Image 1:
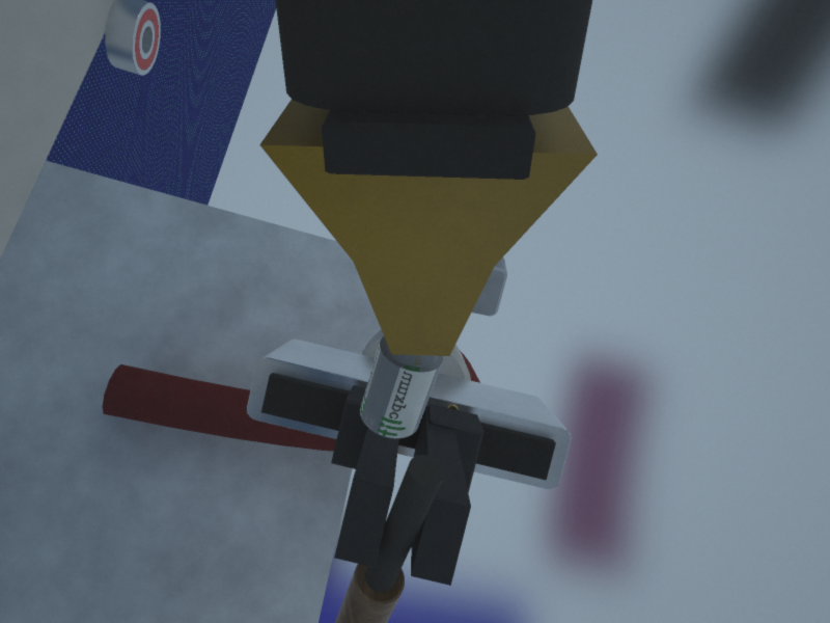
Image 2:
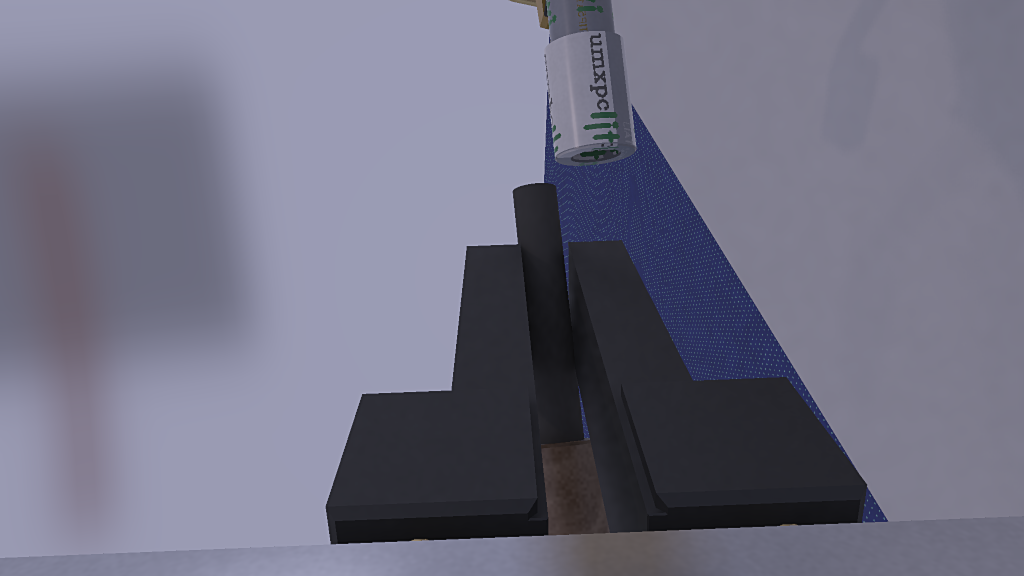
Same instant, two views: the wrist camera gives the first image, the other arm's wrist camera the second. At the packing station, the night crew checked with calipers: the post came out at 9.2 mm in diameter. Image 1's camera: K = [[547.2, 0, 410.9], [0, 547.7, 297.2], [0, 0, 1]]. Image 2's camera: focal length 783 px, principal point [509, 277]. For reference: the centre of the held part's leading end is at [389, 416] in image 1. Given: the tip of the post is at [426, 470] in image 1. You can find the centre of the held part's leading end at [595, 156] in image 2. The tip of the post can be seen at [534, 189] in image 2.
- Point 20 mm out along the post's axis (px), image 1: [450, 415]
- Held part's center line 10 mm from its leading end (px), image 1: [399, 387]
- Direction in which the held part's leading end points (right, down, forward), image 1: [-0.26, 0.83, 0.49]
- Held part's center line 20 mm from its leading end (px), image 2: [584, 57]
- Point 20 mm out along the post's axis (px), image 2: [524, 99]
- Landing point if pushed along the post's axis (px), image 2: [597, 166]
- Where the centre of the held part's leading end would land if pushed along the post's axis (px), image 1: [387, 422]
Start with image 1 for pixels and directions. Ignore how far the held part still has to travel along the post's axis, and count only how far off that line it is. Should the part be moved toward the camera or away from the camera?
toward the camera
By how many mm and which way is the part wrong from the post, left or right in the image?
13.6 mm left
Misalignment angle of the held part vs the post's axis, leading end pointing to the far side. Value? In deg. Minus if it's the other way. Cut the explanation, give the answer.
-5
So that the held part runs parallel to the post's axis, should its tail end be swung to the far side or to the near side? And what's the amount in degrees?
5° to the near side
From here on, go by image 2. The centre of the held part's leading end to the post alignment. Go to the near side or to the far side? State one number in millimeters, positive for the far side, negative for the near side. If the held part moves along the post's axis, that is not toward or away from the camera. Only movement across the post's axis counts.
10.4
